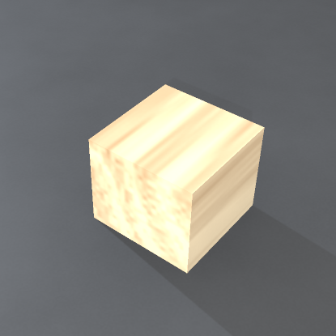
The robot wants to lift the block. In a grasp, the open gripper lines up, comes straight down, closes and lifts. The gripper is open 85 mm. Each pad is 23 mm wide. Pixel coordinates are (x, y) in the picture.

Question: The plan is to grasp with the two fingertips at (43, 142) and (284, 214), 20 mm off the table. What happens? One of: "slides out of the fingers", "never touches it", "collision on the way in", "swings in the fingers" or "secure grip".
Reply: secure grip
